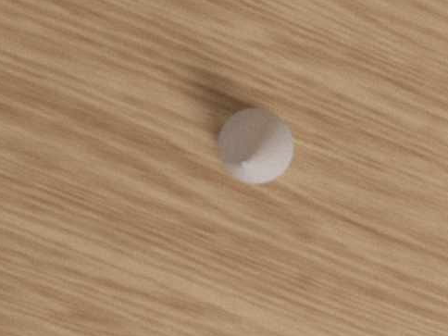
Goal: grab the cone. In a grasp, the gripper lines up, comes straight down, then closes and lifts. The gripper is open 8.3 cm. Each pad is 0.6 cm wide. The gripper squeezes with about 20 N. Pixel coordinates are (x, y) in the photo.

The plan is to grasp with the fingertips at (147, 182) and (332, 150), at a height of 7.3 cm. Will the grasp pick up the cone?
No
